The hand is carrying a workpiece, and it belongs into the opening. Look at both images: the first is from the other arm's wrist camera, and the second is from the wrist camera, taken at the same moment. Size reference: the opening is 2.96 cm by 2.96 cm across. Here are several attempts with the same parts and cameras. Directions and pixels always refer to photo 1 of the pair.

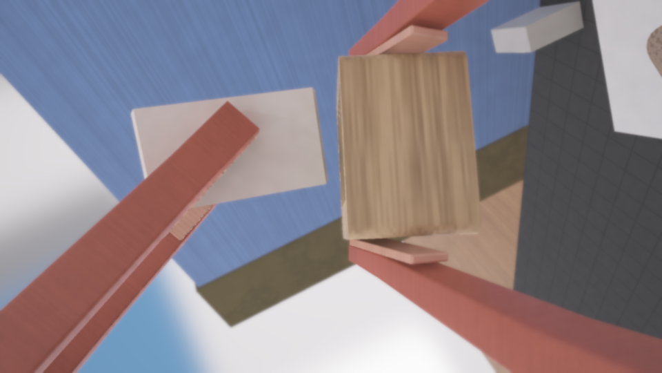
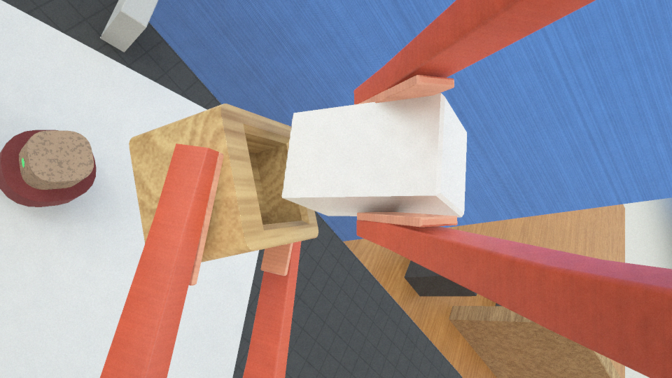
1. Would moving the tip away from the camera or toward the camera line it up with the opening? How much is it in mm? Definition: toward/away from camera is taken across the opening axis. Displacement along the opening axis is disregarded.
Toward, 3.3 mm

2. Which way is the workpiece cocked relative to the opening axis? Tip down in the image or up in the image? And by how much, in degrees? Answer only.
Up, 6 degrees

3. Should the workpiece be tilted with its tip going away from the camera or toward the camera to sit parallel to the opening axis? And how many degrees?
Toward, 14 degrees

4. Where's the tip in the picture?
[312, 136]

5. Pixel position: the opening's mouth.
[340, 152]

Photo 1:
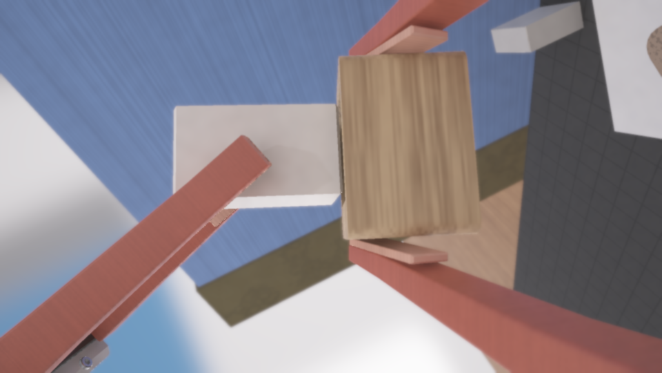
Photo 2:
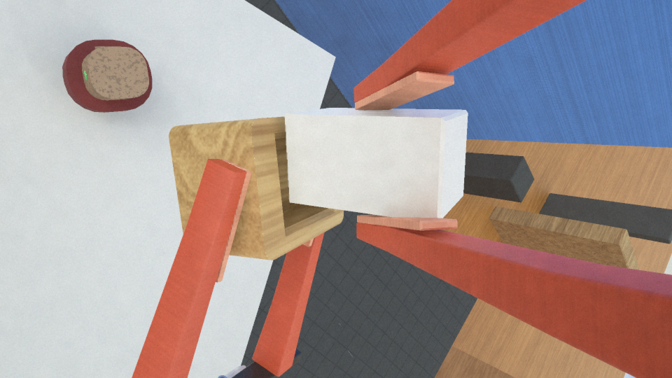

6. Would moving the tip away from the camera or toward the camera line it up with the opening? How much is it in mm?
Toward, 8.7 mm

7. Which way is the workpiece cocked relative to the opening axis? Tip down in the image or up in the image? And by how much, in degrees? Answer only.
Down, 1 degree

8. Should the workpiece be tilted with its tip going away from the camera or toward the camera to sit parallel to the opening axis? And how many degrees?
Toward, 5 degrees

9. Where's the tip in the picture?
[335, 158]

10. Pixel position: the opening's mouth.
[340, 152]

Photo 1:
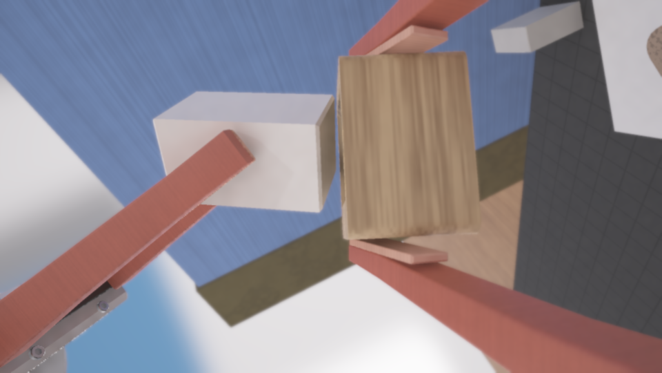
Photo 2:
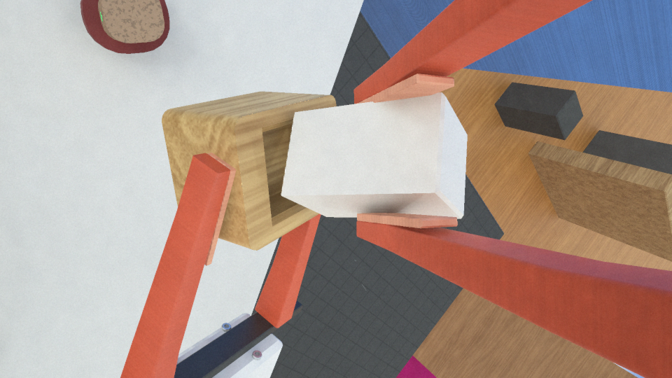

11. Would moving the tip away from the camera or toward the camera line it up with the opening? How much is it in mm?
Away, 0.3 mm

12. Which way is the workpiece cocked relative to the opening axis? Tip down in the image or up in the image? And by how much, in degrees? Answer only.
Down, 5 degrees

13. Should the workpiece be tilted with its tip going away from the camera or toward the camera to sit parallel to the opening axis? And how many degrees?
Away, 10 degrees

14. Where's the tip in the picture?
[328, 151]

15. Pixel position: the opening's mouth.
[340, 152]

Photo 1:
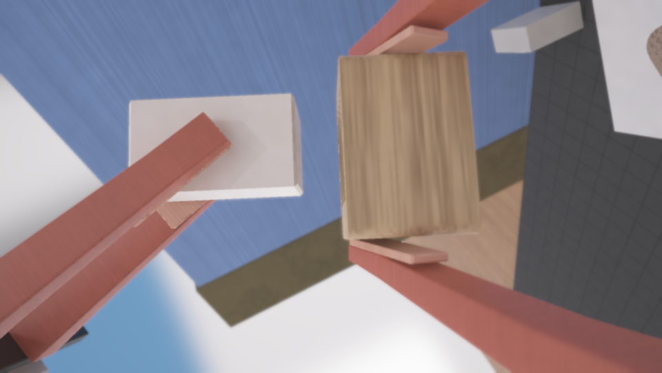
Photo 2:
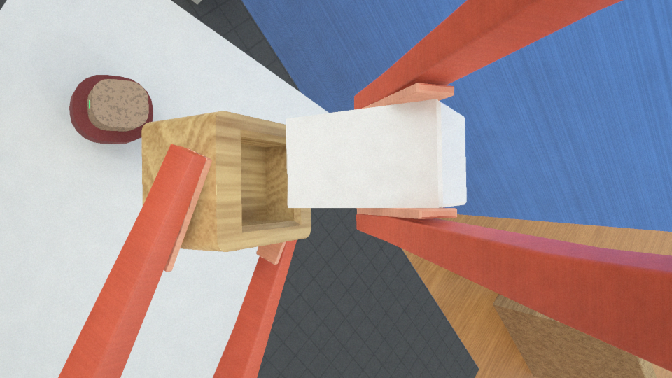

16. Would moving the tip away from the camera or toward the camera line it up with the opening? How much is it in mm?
Toward, 5.7 mm

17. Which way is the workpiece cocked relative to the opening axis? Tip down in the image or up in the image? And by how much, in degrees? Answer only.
0 degrees

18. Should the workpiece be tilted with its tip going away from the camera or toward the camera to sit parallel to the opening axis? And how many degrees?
0 degrees

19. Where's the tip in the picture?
[299, 149]

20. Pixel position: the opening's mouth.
[340, 152]

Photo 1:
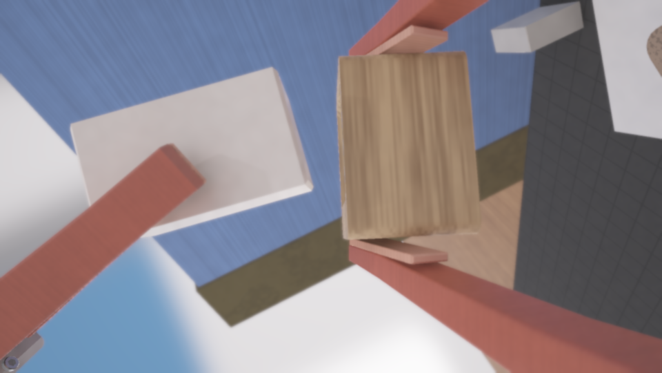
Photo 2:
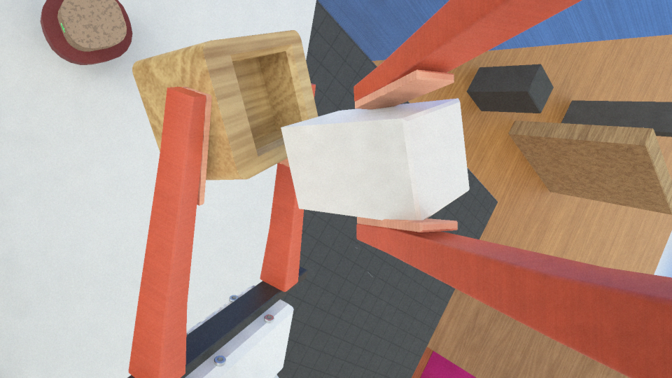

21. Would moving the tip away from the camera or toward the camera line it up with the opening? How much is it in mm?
Away, 22.7 mm

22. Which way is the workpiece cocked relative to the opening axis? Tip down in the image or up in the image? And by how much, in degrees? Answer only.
Up, 13 degrees

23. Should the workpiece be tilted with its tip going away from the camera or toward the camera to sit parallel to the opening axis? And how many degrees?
Toward, 2 degrees

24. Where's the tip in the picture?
[297, 135]

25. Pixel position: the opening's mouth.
[340, 152]
